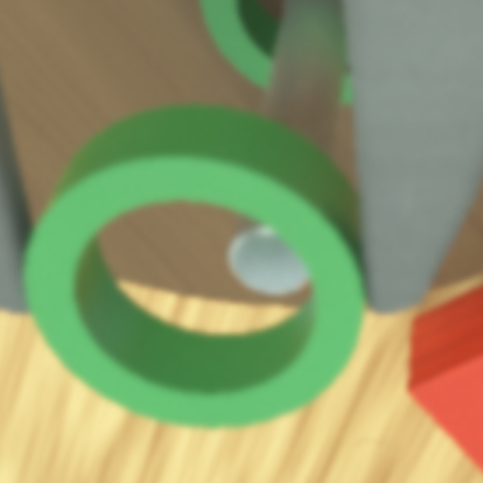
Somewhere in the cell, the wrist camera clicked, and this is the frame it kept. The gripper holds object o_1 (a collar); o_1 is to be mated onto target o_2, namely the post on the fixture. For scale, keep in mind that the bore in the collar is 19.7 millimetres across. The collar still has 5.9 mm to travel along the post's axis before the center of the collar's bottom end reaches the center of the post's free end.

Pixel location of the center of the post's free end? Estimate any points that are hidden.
(272,264)

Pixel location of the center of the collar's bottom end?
(213,241)

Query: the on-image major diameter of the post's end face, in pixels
77 px

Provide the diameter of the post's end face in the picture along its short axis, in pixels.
58 px

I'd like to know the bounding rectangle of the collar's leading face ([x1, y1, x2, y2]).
[51, 103, 372, 365]

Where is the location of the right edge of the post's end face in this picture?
(309,271)

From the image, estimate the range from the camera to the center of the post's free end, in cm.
14.7 cm

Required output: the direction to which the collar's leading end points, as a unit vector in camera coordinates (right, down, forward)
[0.01, -0.56, 0.83]

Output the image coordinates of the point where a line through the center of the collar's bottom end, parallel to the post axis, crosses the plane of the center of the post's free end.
(223,200)

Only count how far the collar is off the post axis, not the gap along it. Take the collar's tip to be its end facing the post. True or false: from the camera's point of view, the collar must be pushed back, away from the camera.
True

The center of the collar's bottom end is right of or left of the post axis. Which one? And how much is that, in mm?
Left, 5.5 mm

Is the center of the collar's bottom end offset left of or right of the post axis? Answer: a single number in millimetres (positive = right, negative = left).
-5.5

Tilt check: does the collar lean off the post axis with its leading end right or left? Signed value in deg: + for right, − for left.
2

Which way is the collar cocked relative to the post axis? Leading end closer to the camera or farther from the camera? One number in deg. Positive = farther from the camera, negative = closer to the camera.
4

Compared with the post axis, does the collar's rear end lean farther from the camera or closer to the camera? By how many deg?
Closer, 4°
